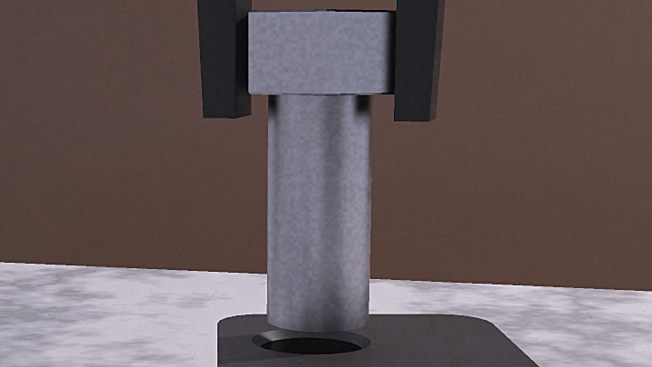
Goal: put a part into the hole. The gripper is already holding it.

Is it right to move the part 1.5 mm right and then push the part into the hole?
Not yet. That move goes the wrong way. Move the part 1.5 mm left. Then guide it straight in.
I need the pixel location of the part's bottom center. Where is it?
[317, 320]
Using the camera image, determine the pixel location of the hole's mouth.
[311, 340]
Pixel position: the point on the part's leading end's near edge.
[317, 331]
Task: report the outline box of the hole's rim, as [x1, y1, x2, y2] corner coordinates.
[260, 329, 362, 352]
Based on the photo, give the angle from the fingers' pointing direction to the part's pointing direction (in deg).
0
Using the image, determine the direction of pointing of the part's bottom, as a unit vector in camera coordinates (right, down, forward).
[0.00, 0.99, 0.16]
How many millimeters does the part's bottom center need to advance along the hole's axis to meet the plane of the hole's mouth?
5.1 mm
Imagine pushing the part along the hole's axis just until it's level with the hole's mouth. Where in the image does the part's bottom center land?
[317, 341]
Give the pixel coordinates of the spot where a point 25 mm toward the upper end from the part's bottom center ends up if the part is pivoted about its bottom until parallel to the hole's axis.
[319, 216]
